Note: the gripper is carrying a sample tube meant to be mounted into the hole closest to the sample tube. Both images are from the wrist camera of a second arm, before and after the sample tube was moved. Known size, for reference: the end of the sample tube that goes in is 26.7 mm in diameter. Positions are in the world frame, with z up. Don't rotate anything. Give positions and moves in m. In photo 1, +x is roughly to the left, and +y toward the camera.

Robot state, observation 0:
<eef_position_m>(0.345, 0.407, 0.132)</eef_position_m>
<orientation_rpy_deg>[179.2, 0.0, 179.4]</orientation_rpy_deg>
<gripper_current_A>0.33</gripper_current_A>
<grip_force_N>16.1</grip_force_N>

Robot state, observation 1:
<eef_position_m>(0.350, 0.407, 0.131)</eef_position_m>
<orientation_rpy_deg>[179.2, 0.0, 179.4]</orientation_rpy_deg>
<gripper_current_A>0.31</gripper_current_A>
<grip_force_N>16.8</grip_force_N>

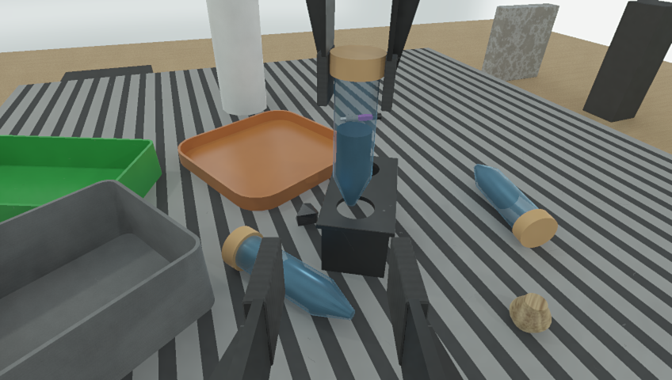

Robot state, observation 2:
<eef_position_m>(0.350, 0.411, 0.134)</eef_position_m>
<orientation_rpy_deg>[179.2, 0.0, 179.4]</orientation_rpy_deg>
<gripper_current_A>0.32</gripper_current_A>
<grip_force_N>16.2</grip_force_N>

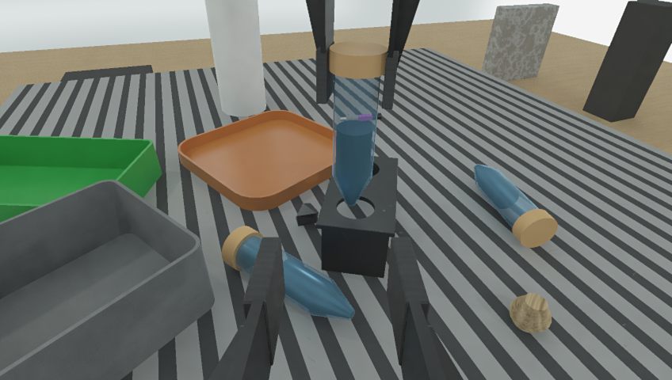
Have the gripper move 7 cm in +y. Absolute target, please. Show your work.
Now at (0.350, 0.411, 0.134)
Move by (0.000, 0.070, 0.000)
x: 0.350 + 0.000 = 0.350
y: 0.411 + 0.070 = 0.481
z: 0.134 + 0.000 = 0.134
Answer: (0.350, 0.481, 0.134)
